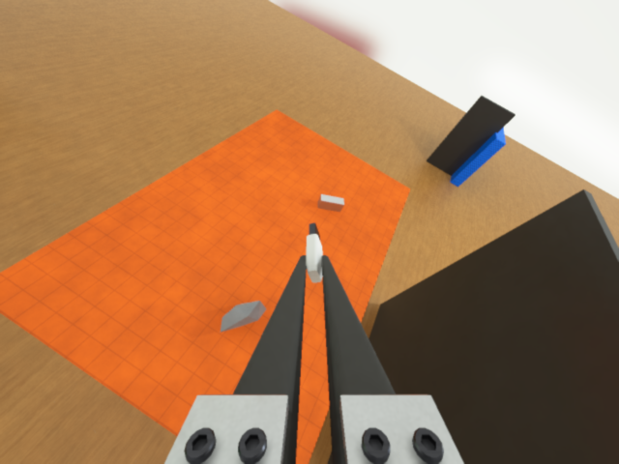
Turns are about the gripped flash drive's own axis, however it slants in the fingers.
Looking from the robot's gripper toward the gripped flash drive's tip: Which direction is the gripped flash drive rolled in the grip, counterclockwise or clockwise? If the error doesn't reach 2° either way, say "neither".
Counterclockwise
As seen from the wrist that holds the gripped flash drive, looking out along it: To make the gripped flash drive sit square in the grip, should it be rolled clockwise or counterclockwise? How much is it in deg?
16° clockwise
